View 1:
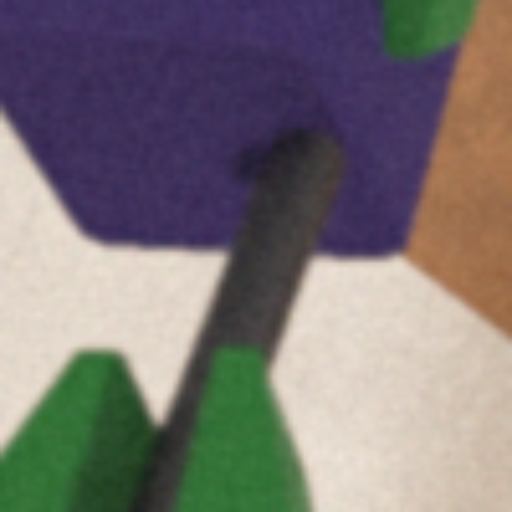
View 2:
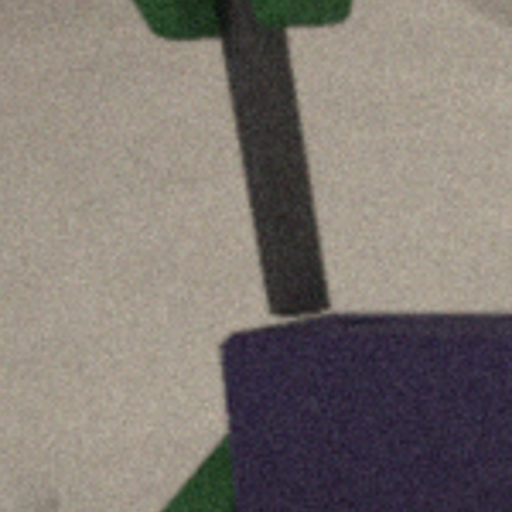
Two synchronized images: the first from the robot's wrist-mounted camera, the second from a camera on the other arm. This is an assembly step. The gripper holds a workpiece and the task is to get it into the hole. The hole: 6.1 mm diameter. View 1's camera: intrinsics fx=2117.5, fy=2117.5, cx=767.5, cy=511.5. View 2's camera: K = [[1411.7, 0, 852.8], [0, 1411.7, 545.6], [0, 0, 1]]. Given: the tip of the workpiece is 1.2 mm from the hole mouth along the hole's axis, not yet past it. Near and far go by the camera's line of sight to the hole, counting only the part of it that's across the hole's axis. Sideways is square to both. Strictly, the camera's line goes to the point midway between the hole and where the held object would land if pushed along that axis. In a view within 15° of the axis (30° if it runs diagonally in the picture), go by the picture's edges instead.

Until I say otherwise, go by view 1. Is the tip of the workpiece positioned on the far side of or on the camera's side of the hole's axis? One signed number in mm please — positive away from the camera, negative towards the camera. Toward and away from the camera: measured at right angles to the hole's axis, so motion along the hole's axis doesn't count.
-6
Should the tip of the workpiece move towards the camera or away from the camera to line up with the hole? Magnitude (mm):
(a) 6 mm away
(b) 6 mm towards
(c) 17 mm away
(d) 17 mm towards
a
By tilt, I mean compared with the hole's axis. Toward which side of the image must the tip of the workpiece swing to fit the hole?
Left
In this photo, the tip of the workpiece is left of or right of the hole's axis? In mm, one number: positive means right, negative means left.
2
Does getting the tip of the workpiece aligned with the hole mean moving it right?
No
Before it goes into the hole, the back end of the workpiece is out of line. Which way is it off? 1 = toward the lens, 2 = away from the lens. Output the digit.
1
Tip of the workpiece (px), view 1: [308, 155]
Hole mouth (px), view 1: [274, 175]
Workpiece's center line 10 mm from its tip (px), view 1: [270, 256]
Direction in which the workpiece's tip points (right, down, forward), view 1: [0.14, -0.80, 0.59]
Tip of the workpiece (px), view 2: [300, 310]
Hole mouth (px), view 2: [364, 320]
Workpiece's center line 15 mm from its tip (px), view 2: [271, 140]
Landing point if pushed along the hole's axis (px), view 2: [301, 324]
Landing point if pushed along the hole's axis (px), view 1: [312, 141]
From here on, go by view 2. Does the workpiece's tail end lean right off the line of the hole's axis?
No
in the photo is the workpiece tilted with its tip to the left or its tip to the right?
right
